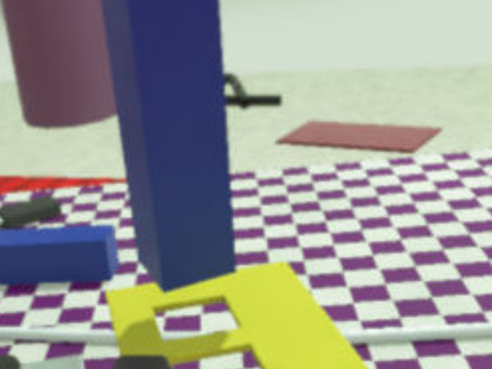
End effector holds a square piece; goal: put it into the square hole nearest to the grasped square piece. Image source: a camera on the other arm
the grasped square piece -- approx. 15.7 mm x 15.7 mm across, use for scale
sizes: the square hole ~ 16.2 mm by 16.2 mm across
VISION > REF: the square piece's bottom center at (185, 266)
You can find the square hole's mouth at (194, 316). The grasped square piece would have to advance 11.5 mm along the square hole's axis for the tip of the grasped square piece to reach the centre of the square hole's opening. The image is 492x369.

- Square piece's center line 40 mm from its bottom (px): (165, 67)
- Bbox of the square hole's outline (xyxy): [151, 294, 241, 340]
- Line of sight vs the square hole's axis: 63°
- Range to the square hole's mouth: 17.3 cm
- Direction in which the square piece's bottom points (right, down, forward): [0.12, 0.81, 0.58]
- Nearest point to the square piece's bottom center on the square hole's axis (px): (190, 266)
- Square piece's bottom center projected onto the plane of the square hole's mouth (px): (190, 315)
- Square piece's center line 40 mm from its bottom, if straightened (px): (165, 62)
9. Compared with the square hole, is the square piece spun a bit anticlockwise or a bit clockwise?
anticlockwise
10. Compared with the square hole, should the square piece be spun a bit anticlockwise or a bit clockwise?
clockwise
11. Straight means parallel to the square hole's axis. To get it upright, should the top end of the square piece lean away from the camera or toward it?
away
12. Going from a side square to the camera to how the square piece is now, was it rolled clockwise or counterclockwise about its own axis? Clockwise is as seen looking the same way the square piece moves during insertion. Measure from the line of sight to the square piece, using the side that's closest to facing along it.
Counterclockwise
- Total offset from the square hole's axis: 1 mm
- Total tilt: 5°
